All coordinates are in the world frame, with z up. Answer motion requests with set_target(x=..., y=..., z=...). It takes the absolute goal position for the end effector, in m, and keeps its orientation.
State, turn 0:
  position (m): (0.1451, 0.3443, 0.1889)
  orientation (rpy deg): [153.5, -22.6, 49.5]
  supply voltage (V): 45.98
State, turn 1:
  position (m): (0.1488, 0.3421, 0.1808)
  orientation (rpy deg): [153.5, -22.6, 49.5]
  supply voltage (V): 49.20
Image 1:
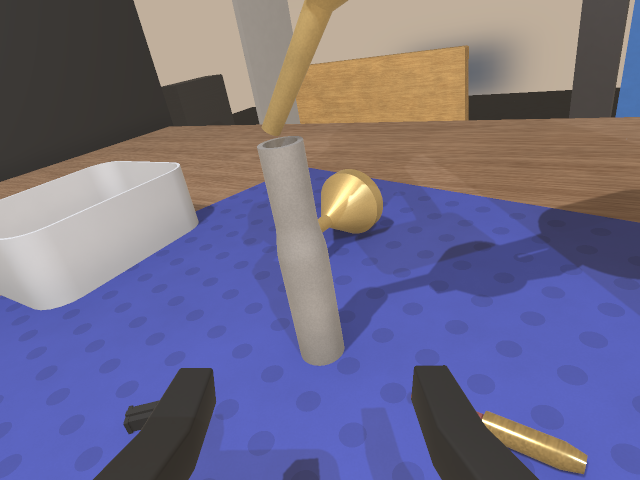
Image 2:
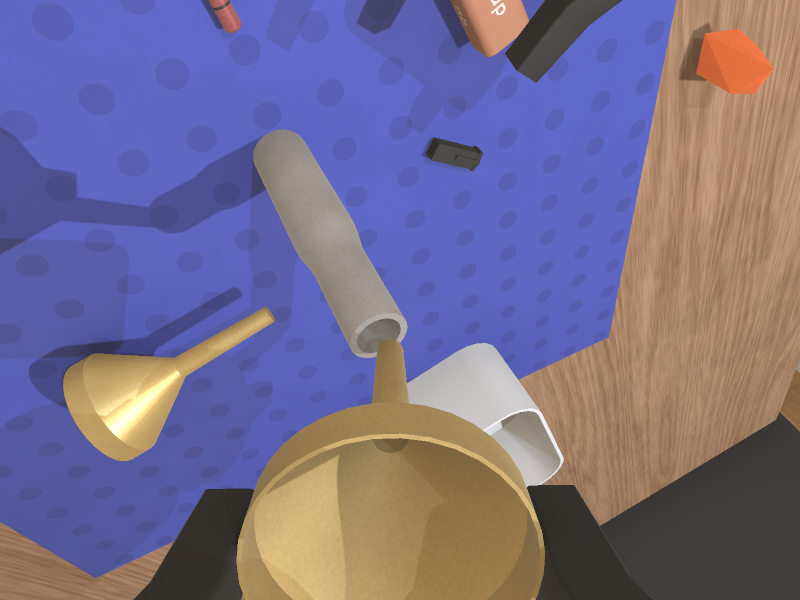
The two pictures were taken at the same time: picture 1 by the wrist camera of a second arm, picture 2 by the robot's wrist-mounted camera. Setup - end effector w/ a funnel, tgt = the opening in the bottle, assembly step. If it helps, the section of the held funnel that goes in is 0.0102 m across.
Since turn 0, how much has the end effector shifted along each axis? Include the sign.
(0.0037, -0.0022, -0.0081)

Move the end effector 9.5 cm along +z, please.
set_target(x=0.1488, y=0.3421, z=0.2758)
